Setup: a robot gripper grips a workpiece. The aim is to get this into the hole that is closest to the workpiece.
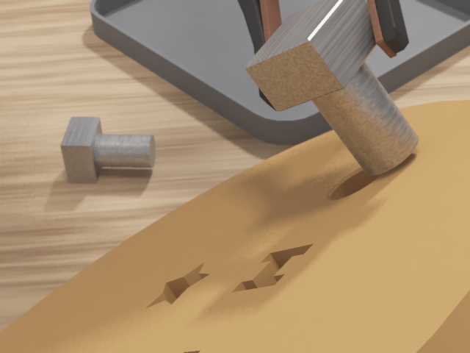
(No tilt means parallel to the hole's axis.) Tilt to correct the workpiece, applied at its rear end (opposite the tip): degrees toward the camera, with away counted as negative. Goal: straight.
-7°
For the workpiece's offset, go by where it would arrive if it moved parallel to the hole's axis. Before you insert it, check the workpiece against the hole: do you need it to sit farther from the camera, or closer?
Farther
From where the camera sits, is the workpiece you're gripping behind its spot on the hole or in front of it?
In front
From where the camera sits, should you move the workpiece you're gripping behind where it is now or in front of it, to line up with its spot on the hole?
Behind
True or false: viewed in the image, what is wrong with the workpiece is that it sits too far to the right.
True
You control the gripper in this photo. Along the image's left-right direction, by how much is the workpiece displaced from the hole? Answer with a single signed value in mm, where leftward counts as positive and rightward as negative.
-10.5 mm
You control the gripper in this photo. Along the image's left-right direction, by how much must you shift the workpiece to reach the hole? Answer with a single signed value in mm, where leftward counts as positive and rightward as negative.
+10.5 mm
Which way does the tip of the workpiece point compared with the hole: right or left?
Right
